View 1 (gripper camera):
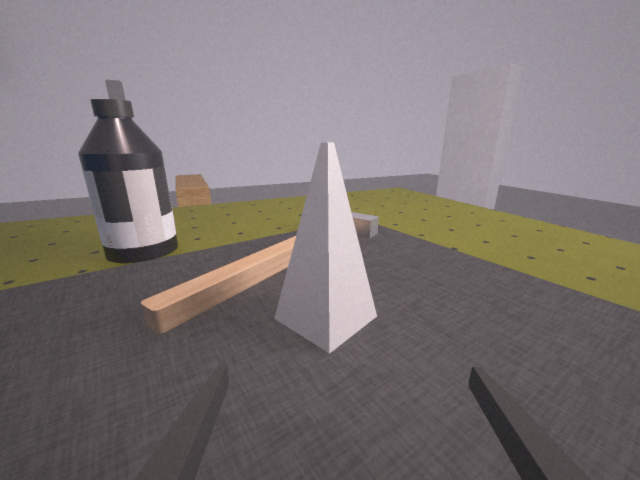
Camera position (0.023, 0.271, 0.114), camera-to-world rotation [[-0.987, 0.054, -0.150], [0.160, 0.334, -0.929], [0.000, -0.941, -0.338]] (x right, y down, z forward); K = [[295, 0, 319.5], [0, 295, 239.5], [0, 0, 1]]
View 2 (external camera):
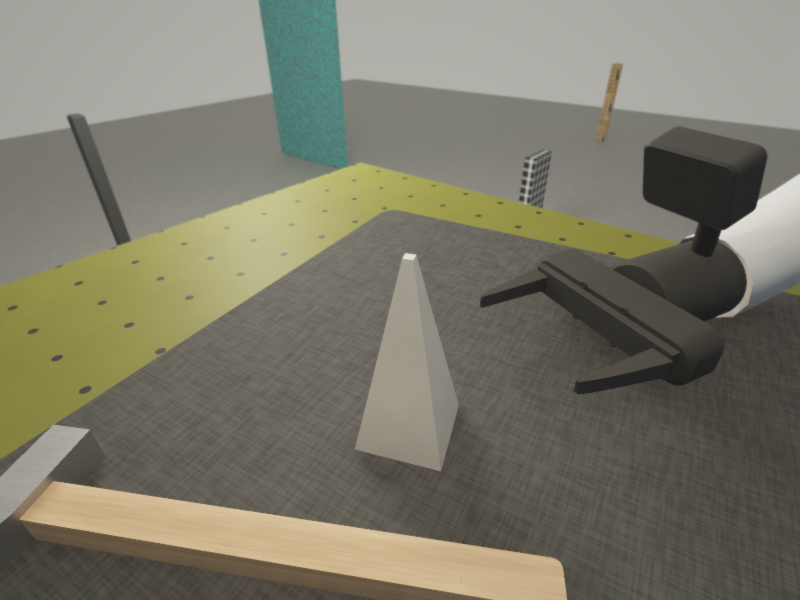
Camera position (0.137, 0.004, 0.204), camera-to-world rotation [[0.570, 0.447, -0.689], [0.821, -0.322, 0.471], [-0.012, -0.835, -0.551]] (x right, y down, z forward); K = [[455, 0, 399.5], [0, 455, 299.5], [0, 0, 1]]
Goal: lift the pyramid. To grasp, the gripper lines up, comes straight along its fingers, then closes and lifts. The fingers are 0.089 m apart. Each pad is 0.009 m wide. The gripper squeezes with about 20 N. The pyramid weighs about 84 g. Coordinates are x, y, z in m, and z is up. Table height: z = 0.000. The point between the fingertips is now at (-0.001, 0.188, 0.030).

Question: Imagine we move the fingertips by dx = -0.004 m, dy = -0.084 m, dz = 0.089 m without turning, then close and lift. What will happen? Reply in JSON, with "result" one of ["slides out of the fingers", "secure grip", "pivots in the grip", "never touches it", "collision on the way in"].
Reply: {"result": "never touches it"}
